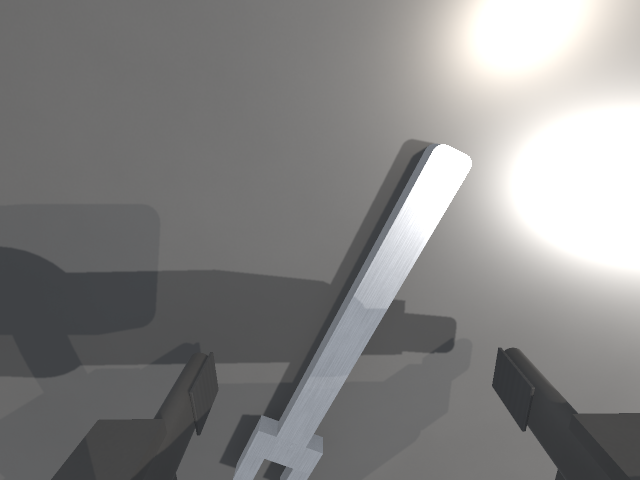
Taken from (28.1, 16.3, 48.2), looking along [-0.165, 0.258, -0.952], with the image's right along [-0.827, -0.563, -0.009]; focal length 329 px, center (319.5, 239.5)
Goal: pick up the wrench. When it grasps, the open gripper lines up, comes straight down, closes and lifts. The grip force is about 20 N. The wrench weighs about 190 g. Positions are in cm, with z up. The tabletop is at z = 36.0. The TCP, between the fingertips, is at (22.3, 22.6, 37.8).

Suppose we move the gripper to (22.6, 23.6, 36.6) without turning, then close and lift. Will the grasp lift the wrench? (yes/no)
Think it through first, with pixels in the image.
Open fingertips: (209, 364) and (460, 360)
Their height above the table: 0.6 cm
Way in: clear.
The fingers overlap it by 0.3 cm from their tips.
Width at the pads: 2.4 cm
Once gripped, the pads press on it head-on.
Weight: about 190 g
Center of mass: (334, 359), 0.0 cm horizontally from the middle of where it's gripped
The pads can hold that.
Answer: yes
